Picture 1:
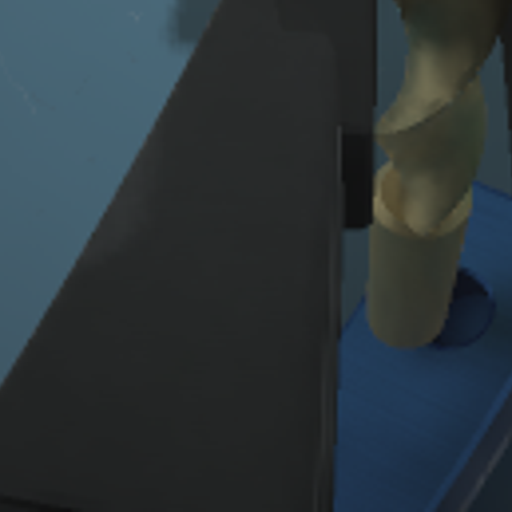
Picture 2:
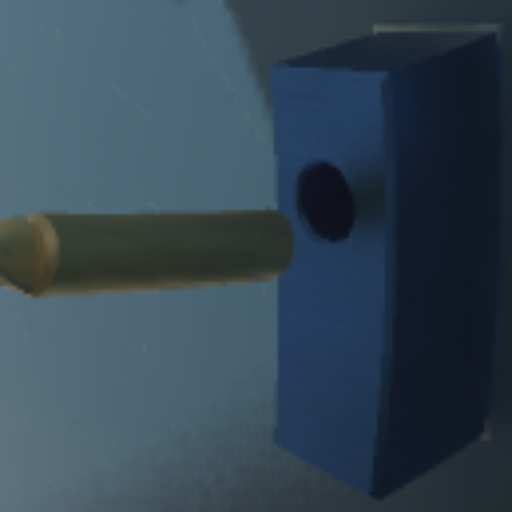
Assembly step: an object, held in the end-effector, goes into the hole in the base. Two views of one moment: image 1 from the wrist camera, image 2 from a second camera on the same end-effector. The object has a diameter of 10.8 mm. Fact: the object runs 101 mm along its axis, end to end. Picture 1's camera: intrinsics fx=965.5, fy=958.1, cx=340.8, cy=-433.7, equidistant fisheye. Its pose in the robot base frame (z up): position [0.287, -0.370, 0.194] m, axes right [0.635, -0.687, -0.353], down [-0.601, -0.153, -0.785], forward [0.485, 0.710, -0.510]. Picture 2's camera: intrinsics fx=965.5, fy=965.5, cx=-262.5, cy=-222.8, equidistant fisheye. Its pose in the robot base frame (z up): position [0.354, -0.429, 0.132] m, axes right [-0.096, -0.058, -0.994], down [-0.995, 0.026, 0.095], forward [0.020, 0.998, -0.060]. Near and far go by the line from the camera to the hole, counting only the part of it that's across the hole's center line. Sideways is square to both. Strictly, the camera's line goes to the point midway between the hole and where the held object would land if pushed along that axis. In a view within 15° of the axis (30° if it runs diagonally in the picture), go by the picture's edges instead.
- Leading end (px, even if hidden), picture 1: x=406, y=317
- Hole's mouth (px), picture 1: x=448, y=307
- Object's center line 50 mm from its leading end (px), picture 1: x=424, y=172
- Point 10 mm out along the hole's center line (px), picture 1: x=435, y=298
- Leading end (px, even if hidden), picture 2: x=272, y=244
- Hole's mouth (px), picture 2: x=323, y=204
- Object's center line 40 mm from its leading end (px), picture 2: x=61, y=254
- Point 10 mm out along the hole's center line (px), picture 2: x=274, y=223
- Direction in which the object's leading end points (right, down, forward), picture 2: [0.95, 0.22, 0.23]
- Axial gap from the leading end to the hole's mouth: 8 mm
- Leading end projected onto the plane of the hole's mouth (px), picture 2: x=313, y=228
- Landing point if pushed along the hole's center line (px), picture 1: x=418, y=324
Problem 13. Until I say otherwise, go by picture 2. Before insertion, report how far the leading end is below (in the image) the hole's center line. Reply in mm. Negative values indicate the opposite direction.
3
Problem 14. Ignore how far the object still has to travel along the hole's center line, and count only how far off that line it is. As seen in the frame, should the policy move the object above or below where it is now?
Above
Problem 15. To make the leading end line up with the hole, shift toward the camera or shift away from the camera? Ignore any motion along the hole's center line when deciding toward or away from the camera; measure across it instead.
Toward
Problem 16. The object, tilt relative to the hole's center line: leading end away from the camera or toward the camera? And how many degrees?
Away, 13.3°
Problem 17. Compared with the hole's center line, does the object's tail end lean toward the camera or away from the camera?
Toward
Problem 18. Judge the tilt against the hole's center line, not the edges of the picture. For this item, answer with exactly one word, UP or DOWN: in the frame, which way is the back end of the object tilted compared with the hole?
UP
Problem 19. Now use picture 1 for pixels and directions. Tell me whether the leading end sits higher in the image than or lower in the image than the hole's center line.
Lower
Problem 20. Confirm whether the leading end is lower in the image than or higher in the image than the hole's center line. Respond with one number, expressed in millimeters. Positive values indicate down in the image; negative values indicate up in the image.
2
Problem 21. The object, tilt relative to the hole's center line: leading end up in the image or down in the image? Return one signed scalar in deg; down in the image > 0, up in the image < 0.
9.4
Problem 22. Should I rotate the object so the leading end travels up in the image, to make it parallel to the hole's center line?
Yes
